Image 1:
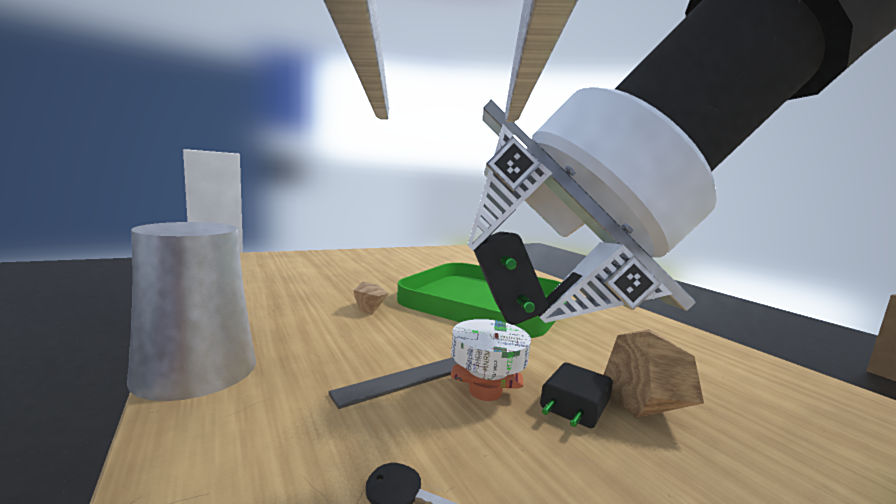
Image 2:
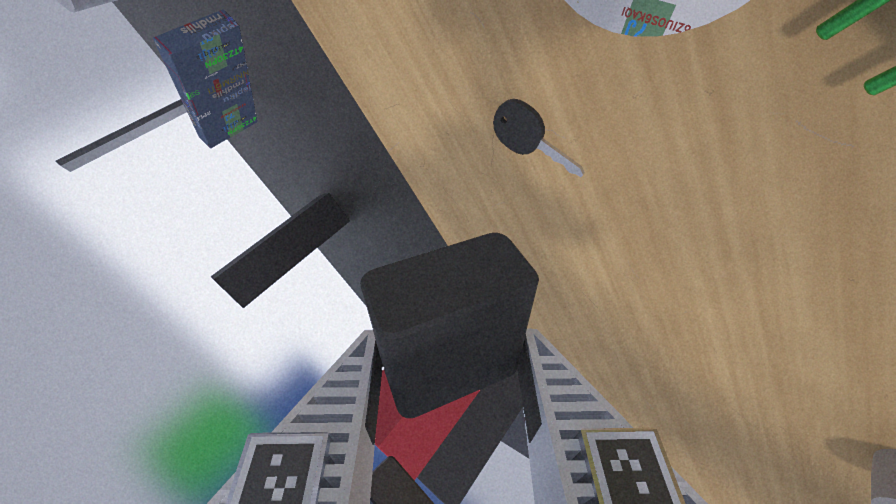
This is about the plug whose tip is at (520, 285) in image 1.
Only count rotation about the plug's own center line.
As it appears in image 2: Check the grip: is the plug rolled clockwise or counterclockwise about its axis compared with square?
counterclockwise
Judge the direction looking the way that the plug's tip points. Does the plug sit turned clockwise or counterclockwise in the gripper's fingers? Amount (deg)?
counterclockwise, 22 degrees
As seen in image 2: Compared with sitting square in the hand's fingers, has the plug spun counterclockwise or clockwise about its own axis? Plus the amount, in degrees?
counterclockwise, 22 degrees
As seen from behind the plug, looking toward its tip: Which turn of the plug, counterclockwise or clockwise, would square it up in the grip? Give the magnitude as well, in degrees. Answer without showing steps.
clockwise, 22 degrees
